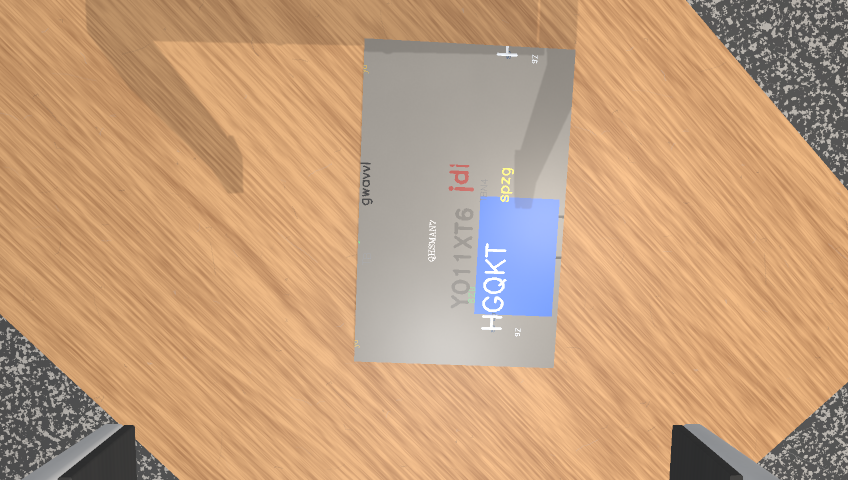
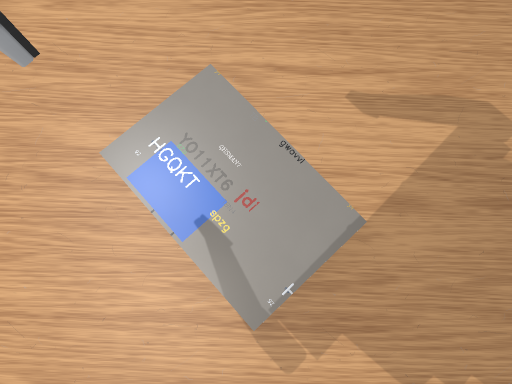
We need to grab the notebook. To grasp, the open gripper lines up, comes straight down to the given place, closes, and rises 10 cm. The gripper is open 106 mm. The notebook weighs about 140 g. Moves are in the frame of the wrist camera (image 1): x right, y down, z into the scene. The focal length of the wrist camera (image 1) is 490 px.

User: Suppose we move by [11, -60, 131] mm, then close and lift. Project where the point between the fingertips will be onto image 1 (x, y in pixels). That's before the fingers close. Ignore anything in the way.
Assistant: [441, 205]

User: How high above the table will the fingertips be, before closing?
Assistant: 7 mm

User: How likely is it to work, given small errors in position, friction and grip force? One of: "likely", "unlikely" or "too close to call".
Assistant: unlikely
